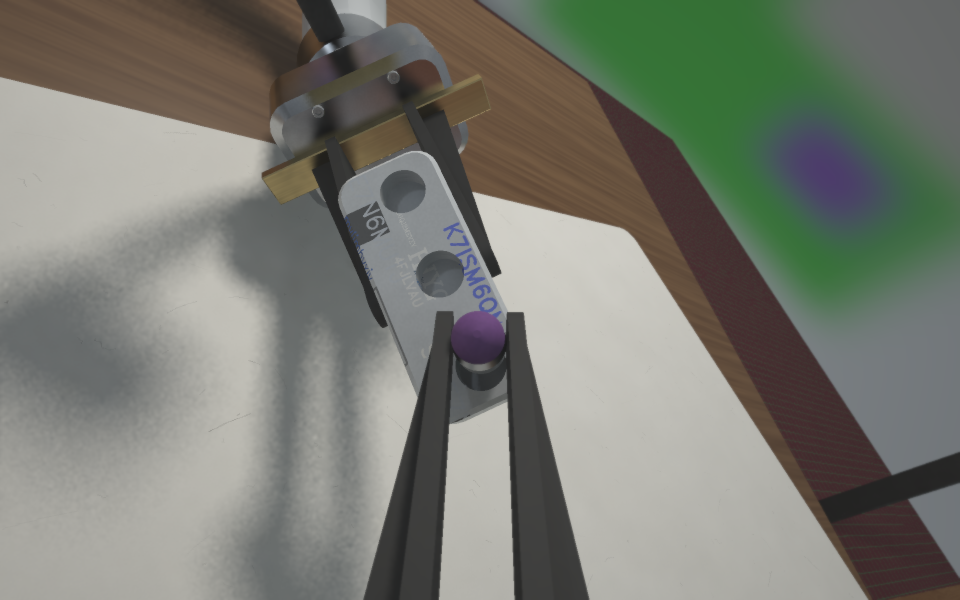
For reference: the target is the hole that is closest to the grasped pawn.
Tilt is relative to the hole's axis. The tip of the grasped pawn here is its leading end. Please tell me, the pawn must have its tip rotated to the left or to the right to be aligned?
To the right.

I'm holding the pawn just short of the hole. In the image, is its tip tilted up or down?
Up

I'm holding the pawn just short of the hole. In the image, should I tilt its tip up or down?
Down

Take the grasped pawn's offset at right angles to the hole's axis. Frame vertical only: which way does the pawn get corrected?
Toward the bottom
